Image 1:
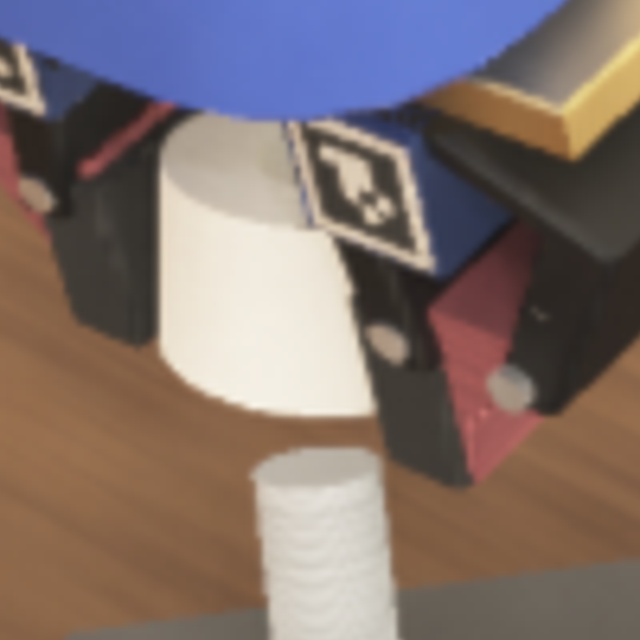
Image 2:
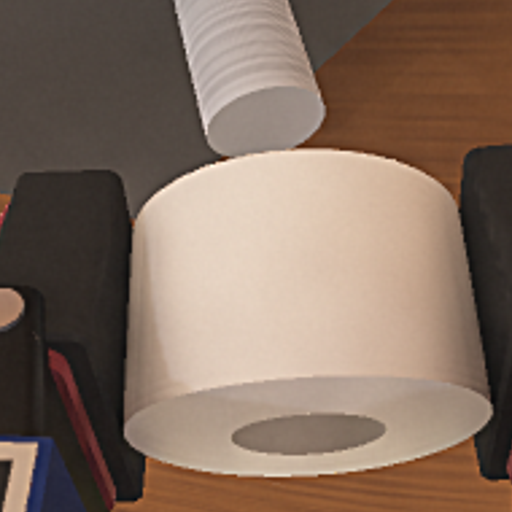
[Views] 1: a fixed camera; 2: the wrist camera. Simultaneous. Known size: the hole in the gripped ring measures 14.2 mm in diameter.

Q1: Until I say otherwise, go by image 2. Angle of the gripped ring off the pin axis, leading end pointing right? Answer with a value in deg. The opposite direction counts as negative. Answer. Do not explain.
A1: 11

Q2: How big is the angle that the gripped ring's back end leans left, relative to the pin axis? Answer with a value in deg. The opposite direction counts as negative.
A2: 11

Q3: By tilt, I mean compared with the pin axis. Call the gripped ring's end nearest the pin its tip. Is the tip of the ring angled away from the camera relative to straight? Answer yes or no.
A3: yes

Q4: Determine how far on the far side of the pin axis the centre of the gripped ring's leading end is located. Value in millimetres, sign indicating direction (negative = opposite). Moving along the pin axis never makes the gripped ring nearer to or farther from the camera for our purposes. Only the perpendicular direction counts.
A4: 2.6
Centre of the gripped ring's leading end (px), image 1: (321, 341)
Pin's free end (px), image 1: (316, 467)
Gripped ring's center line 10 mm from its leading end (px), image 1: (323, 255)
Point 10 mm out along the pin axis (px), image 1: (307, 376)
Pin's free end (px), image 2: (266, 124)
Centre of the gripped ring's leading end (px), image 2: (297, 240)
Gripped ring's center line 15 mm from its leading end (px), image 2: (305, 376)
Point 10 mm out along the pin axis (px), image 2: (289, 203)
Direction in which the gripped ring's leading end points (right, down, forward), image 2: [-0.04, -0.74, 0.67]
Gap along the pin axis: 13.0 mm
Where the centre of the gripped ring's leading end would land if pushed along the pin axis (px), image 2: (267, 137)
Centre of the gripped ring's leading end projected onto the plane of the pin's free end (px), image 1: (334, 460)
